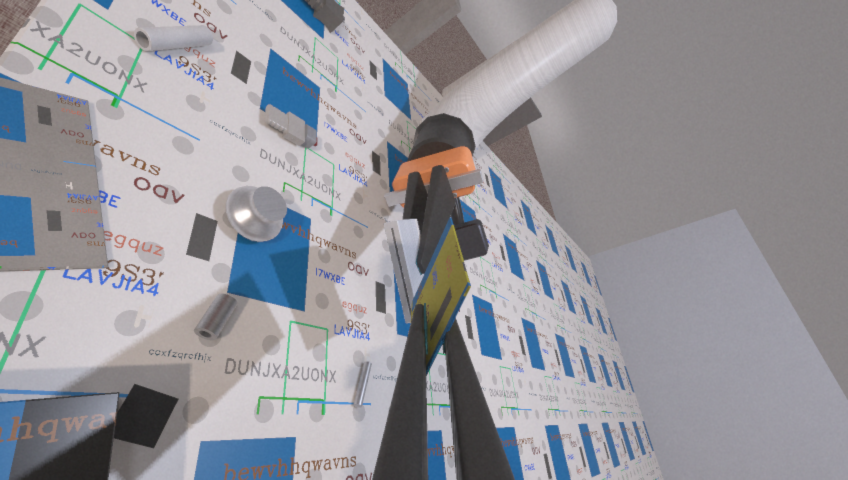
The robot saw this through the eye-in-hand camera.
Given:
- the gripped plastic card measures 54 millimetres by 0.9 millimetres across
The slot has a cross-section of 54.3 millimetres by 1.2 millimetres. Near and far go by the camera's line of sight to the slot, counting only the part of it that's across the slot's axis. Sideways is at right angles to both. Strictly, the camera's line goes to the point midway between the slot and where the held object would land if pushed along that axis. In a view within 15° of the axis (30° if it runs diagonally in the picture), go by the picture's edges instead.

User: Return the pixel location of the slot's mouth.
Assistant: (401, 272)
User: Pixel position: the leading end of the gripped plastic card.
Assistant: (430, 261)
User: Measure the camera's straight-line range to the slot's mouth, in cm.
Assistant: 22.7 cm
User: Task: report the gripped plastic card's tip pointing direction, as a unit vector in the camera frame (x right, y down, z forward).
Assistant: [0.00, -0.31, 0.95]
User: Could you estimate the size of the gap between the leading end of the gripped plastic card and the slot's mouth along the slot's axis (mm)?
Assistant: 13 mm
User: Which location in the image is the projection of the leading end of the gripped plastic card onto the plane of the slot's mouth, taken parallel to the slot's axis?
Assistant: (436, 258)
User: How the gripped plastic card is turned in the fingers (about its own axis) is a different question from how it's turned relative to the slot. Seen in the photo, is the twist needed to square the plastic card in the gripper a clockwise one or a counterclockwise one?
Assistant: It's a counterclockwise twist.
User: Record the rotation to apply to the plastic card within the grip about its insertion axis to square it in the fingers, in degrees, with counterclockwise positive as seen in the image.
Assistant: +26°
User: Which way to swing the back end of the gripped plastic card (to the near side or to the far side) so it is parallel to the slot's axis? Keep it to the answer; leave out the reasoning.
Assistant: Far side
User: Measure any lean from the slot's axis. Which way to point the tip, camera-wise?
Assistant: Toward the camera.
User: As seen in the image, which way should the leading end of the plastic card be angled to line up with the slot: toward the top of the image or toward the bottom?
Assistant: bottom
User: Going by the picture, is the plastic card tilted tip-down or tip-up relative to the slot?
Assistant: tip-up
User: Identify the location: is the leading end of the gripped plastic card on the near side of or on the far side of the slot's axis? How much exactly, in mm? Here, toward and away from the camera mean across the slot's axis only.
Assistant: Near side, 24 mm
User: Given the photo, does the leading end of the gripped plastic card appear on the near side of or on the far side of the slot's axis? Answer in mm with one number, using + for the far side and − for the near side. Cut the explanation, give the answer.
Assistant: -24
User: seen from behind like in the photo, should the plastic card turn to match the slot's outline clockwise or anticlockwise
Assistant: anticlockwise
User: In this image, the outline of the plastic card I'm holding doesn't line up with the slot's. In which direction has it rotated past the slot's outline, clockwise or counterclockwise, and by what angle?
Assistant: Clockwise, 37°.
